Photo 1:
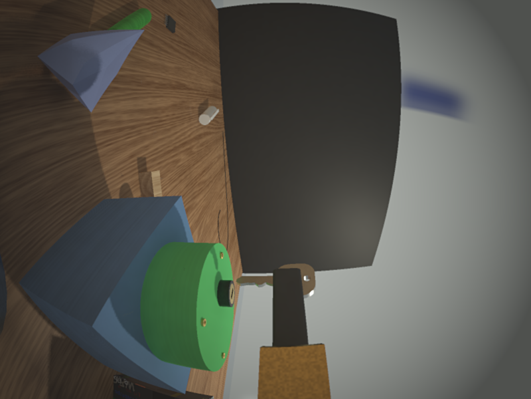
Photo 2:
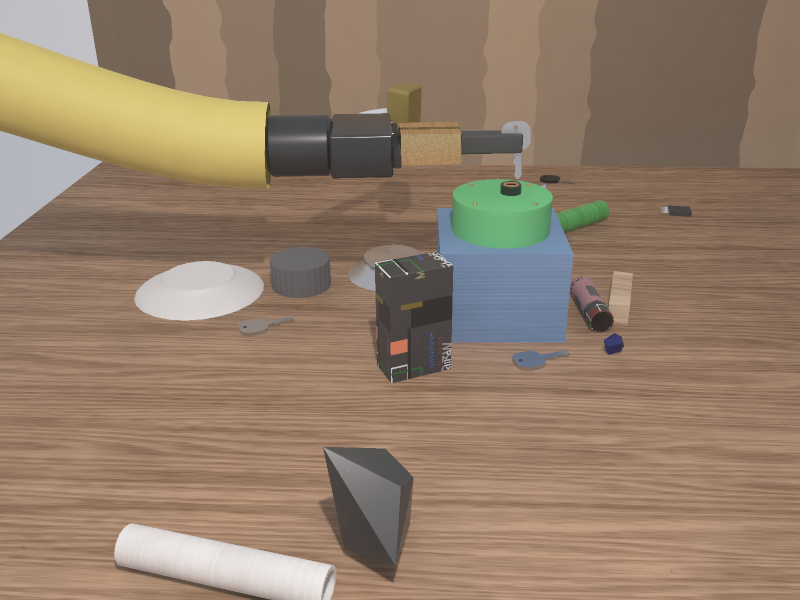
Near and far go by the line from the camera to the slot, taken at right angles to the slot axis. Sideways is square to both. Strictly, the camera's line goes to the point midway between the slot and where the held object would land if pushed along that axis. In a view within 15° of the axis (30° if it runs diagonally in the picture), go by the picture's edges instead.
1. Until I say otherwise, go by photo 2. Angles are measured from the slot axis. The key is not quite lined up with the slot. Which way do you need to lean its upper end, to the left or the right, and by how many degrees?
To the right, 5°
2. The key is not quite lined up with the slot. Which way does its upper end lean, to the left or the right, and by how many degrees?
To the left, 5°
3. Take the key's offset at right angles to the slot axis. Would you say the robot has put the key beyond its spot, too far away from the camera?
Yes
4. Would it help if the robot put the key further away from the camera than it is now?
No
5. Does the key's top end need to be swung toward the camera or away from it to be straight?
The top end needs to be swung toward the camera.
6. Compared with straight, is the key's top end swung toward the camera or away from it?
The top end is swung away from the camera.
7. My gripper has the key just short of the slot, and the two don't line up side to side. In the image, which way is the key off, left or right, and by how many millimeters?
Right, 4.9 mm
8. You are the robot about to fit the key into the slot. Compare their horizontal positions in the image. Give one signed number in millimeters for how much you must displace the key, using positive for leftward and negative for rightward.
+4.9 mm
